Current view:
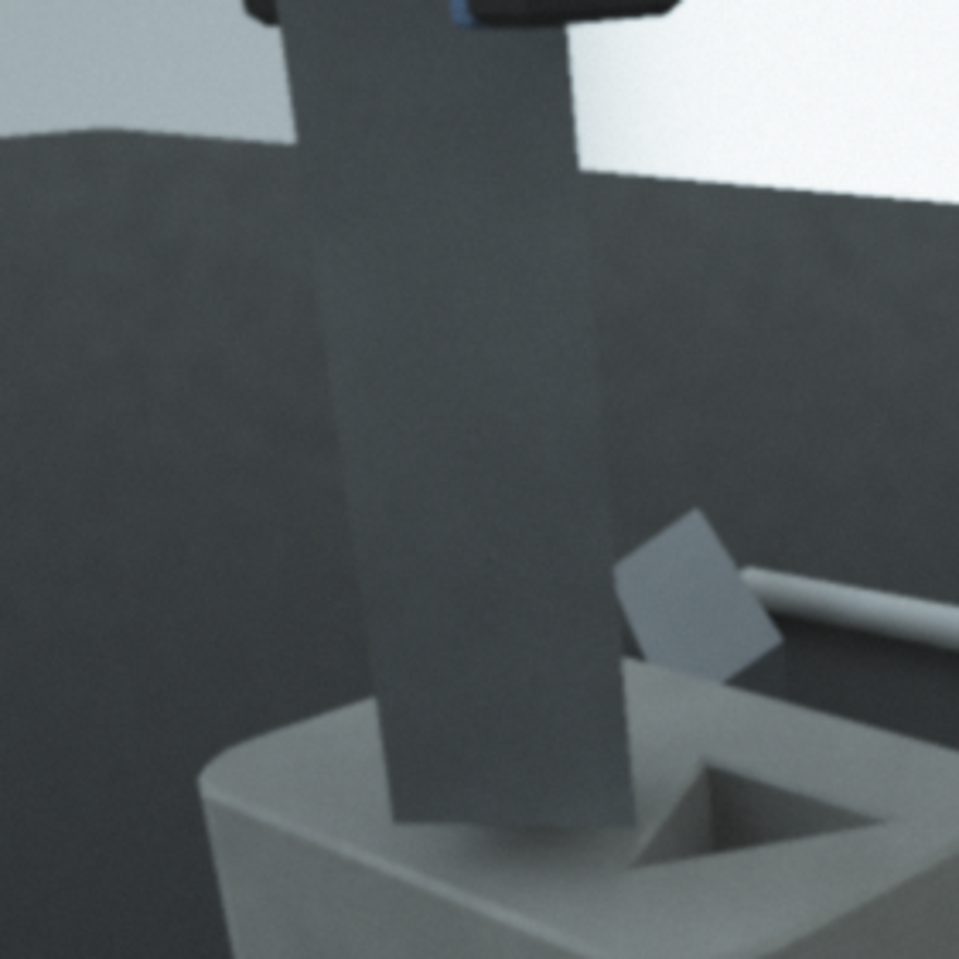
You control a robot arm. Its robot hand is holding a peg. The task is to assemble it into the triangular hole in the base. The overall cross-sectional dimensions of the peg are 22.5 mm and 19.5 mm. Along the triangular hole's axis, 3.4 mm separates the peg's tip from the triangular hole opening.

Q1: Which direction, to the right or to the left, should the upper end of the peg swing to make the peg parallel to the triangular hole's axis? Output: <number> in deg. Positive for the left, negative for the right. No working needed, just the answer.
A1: 1
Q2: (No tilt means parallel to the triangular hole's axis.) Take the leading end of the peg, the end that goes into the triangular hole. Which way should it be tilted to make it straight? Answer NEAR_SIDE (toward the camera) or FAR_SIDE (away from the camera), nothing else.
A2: NEAR_SIDE
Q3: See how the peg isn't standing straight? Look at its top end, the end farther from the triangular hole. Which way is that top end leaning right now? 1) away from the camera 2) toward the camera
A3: 2
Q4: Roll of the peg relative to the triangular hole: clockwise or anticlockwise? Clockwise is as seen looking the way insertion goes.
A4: clockwise
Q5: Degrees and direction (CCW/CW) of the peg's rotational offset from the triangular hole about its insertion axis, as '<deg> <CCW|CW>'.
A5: 24 CW
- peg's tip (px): x=533, y=795
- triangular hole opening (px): x=742, y=812
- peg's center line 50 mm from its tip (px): x=474, y=255
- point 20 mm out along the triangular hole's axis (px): x=726, y=614
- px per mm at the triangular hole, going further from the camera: 4.2
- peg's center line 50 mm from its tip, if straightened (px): x=462, y=252
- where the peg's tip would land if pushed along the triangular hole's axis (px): x=537, y=828
